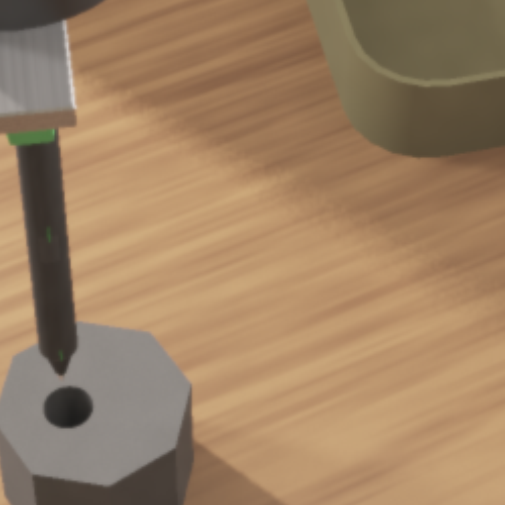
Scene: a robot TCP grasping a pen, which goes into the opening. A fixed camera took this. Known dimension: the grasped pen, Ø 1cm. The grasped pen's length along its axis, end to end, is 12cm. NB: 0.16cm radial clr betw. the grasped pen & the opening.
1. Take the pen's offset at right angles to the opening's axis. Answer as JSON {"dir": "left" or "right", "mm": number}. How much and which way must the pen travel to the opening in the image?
{"dir": "right", "mm": 0.9}

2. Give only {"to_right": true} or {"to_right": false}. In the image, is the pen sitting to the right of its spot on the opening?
{"to_right": false}

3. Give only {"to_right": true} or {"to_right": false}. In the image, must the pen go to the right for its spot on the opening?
{"to_right": true}
